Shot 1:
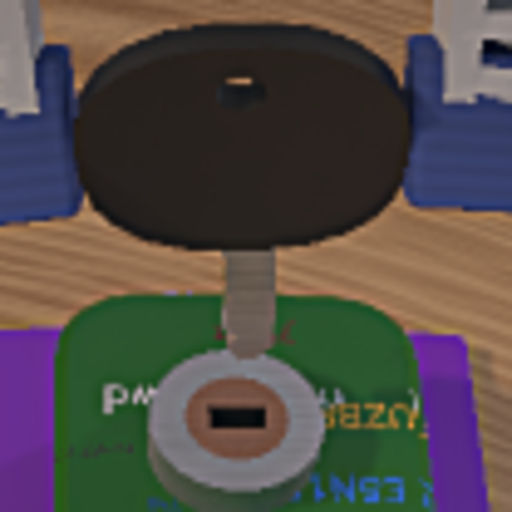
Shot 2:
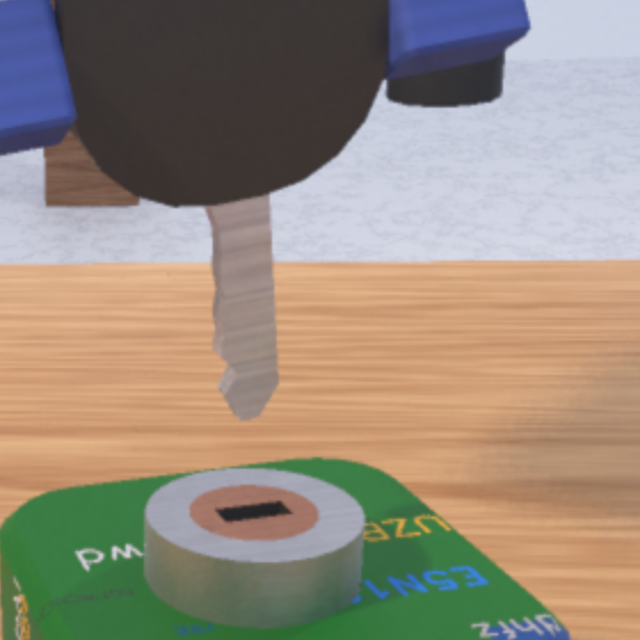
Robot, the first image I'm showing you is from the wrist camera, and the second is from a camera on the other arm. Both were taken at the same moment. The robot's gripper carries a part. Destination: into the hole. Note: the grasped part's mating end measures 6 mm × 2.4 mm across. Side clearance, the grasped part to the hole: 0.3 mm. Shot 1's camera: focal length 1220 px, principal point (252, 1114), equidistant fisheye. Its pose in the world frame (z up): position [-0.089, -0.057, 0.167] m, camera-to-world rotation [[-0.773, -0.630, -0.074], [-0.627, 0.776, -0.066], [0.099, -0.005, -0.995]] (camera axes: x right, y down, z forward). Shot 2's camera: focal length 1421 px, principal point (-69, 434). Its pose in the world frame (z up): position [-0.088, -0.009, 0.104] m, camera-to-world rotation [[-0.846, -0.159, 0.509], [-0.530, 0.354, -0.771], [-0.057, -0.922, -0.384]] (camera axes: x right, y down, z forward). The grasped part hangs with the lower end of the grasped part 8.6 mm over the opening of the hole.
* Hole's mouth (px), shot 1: (237, 417)
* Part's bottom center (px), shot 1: (245, 351)
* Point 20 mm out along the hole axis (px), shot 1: (254, 316)
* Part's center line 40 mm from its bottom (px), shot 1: (241, 112)
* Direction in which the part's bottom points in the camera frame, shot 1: [0.00, -0.05, 1.00]
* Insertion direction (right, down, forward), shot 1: [-0.10, 0.00, 1.00]
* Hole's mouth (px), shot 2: (253, 512)
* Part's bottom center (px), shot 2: (245, 414)
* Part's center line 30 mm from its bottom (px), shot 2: (226, 101)
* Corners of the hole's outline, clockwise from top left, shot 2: (214, 509), (280, 501), (293, 514), (225, 523)
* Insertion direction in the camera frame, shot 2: [0.06, 0.92, 0.38]
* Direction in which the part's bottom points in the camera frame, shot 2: [0.15, 0.88, 0.44]
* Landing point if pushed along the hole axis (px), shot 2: (242, 495)
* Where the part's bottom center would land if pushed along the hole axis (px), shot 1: (238, 392)
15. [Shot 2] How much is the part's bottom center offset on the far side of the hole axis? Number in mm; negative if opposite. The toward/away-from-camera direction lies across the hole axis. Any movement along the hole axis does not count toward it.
3
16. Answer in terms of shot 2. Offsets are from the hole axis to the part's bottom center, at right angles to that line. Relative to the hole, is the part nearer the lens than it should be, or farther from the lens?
Farther
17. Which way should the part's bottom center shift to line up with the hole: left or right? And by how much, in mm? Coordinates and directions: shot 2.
Right, 1 mm
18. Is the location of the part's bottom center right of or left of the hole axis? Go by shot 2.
Left
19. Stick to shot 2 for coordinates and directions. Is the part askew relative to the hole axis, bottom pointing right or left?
Right
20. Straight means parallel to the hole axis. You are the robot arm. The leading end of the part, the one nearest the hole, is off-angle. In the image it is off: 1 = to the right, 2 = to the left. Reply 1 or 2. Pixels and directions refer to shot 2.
1
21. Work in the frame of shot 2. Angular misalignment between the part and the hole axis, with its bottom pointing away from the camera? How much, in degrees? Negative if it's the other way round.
5
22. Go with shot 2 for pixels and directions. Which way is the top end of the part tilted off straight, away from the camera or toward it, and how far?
Toward the camera, 5 degrees
